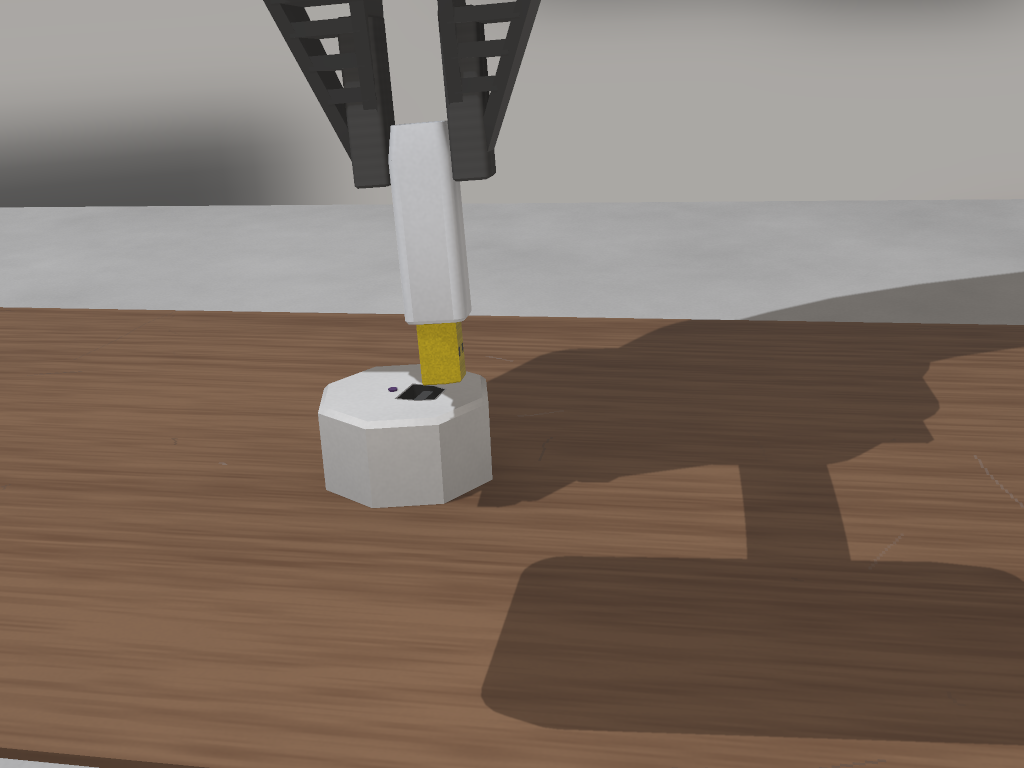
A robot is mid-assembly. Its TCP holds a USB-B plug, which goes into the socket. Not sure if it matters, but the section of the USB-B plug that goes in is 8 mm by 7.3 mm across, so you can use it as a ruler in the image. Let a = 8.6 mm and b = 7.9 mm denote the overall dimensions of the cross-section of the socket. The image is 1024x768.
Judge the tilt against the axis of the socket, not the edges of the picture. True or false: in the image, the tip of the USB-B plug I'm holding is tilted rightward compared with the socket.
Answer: True
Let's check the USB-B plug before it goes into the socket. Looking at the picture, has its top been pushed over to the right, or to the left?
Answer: Left
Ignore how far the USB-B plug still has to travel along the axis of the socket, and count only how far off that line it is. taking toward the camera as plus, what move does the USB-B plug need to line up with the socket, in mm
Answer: -19.5 mm
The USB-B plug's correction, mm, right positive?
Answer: -4.7 mm
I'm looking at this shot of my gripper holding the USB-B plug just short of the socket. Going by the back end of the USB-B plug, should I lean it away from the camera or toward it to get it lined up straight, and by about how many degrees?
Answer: Toward the camera, 7°
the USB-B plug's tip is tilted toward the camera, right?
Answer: yes
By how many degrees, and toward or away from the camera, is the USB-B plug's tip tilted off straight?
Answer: 7 degrees, toward the camera.
